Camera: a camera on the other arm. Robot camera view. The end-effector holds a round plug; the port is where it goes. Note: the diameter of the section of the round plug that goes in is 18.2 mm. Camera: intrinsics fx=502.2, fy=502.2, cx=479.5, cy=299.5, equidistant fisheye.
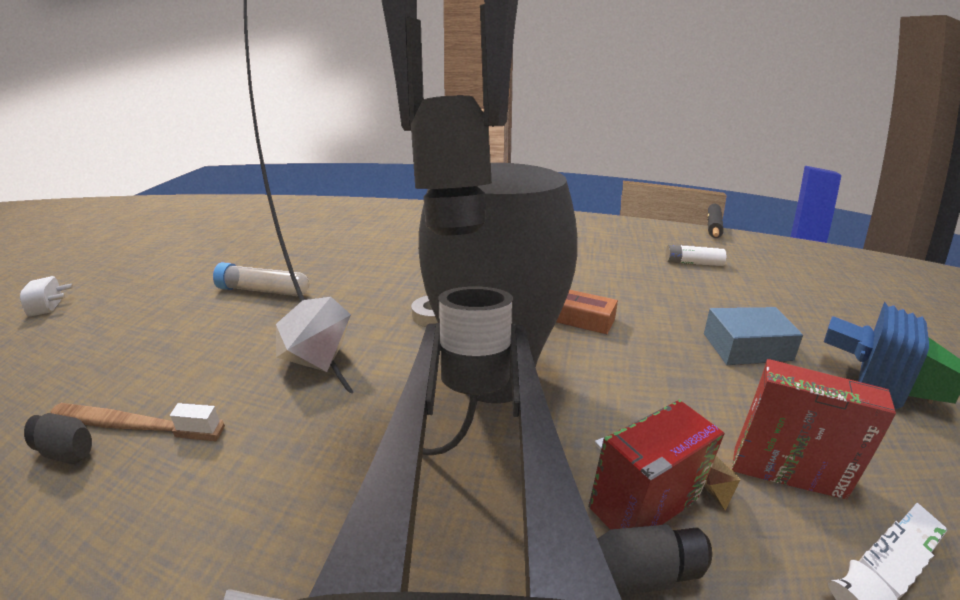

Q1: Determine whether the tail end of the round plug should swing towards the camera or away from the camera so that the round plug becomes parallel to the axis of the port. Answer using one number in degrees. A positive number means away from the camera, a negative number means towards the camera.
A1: -2

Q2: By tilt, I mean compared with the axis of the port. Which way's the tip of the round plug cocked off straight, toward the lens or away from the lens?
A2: Toward

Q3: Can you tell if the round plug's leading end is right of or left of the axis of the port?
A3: left

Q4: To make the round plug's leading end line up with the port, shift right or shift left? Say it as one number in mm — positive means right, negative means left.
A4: 6.0

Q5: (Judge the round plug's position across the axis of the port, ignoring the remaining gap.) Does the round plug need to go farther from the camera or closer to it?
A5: Farther from the camera, by 3.2 mm.

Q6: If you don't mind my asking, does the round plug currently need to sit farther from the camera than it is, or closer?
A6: farther

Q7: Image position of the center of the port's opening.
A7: (475, 297)

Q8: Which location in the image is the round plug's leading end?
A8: (456, 231)

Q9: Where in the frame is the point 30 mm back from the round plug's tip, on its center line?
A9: (450, 131)

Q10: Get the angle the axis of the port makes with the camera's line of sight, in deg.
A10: 72°

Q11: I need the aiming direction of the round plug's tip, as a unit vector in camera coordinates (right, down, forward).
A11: [0.06, 0.96, 0.29]

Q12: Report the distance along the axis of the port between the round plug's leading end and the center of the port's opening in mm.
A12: 21.8 mm

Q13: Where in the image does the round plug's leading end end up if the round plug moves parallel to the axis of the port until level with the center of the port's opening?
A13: (456, 300)
